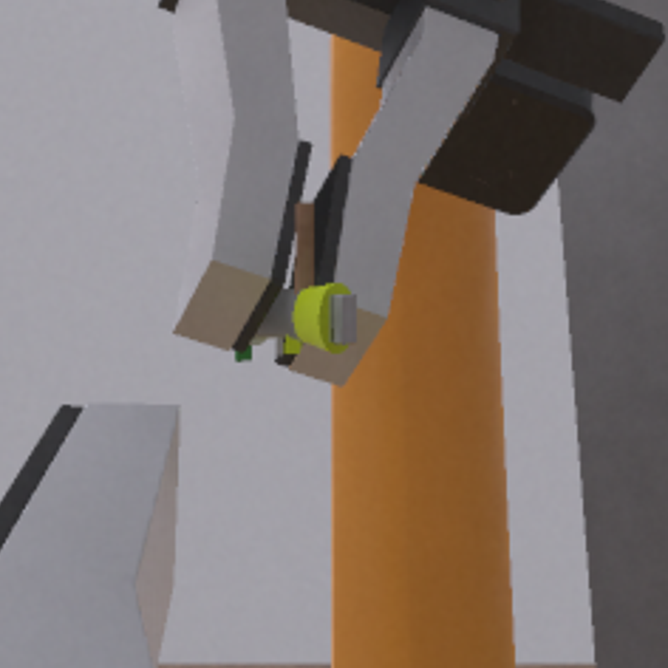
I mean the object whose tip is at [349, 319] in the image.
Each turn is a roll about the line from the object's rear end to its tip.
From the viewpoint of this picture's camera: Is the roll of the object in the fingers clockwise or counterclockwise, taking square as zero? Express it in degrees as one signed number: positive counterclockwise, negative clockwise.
+19
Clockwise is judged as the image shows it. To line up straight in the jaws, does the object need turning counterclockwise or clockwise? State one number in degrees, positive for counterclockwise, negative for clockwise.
-19
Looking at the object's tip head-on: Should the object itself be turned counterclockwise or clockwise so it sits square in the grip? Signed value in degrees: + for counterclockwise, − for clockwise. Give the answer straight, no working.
-19
